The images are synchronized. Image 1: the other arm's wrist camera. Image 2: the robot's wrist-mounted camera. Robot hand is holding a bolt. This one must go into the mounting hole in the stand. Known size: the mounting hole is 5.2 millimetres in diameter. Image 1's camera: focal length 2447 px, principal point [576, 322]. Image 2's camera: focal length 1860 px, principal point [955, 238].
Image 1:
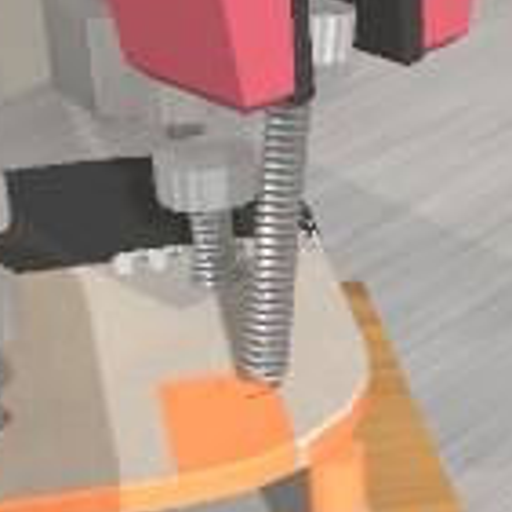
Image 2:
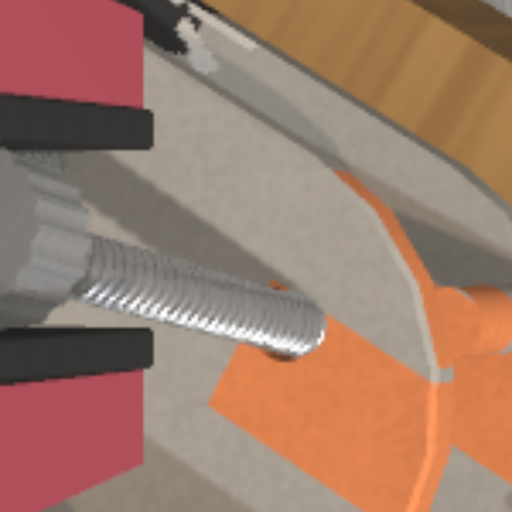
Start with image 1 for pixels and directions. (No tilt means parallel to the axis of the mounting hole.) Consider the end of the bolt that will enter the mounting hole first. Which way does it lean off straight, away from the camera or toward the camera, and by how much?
Toward the camera, 6°

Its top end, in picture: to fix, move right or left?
left

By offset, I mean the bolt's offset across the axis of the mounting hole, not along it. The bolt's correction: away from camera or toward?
Away from the camera.

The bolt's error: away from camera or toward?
Toward the camera.

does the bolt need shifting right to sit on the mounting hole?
no
